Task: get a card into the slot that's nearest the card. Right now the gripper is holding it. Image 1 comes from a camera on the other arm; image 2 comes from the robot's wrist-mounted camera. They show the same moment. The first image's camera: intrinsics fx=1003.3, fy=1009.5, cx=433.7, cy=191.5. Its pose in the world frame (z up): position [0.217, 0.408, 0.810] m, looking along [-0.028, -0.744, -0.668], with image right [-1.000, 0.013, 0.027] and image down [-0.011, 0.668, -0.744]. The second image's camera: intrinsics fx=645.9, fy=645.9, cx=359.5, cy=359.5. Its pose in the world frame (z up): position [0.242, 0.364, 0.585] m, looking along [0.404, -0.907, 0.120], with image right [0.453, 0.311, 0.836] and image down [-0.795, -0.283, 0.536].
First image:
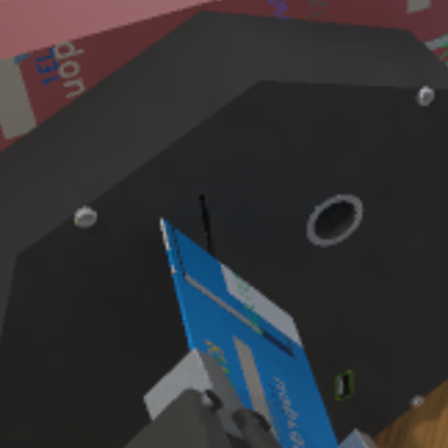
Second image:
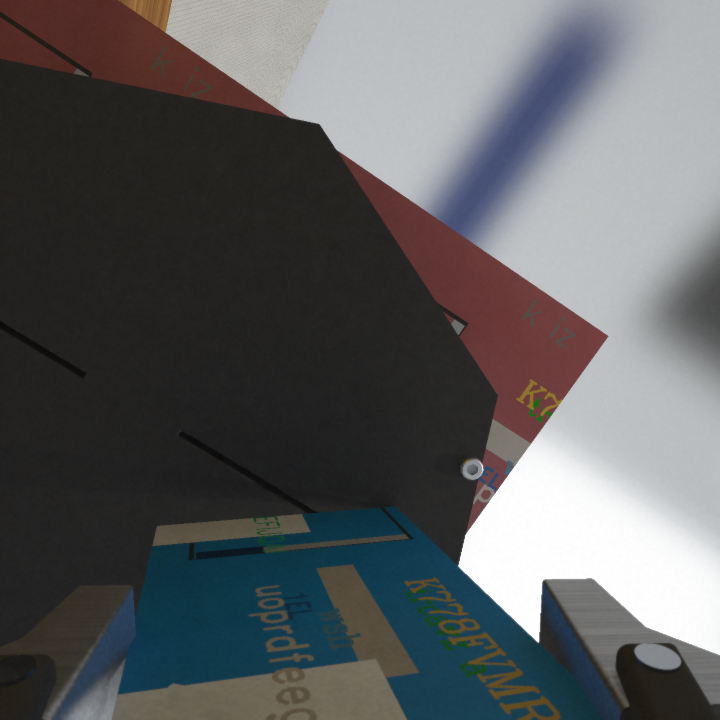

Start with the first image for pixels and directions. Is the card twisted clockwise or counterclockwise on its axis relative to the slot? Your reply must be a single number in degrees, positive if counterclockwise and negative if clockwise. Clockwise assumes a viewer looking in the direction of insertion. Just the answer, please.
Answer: +33
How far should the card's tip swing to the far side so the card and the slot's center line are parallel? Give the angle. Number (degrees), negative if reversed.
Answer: -9
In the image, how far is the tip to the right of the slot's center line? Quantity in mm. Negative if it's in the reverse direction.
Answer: +3.0
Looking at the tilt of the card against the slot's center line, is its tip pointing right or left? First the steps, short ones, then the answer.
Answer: Tip at (229, 271)
50 mm back along its center line: (269, 400)
If it were straight, that would be at (312, 399)
The difference has a component of 36.4 px left
At about 4.24 px/mm, that's 36.4 / 4.24 = 8.6 mm
Its rear end leans asin(8.6 / 50) = 10° that way, so its tip points right
=> right
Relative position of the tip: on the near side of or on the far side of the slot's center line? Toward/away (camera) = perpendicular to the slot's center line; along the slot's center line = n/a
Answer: near side
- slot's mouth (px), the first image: (214, 268)
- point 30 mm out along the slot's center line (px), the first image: (260, 339)
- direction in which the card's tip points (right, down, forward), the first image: [-0.34, -0.55, 0.76]
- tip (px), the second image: (281, 517)
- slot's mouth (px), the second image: (279, 493)
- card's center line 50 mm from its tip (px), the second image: (319, 612)
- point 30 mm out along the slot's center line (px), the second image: (265, 553)
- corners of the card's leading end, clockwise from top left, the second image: (163, 525), (389, 506), (389, 510), (163, 529)
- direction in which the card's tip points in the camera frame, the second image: [-0.23, -0.05, 0.97]
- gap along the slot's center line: 5.7 mm
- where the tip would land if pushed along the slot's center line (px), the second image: (283, 507)
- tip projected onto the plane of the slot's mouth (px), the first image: (221, 258)
